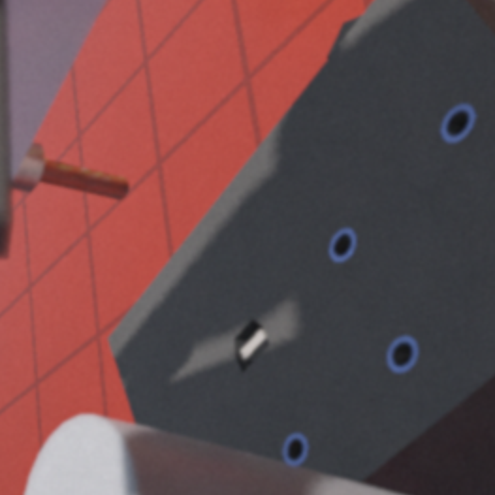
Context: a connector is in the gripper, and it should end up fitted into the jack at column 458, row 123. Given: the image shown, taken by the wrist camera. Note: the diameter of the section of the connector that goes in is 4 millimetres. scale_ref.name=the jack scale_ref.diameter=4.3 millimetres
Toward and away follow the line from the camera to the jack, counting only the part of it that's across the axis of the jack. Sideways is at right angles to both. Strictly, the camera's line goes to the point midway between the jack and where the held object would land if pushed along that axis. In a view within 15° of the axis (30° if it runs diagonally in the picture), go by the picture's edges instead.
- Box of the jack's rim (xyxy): [446, 109, 469, 137]
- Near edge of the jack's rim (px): (468, 125)
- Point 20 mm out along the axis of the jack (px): (365, 88)
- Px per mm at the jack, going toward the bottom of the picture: 7.0
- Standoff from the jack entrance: 3.76 cm

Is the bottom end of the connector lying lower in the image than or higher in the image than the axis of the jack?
Lower

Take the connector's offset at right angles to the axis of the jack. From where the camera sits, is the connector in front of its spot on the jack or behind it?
behind

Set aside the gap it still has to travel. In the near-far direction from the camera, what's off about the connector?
It's too far from the camera.

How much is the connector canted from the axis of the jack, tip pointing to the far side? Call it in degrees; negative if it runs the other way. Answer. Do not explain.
-2.6

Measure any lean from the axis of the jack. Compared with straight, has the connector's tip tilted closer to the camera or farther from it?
Closer to the camera.
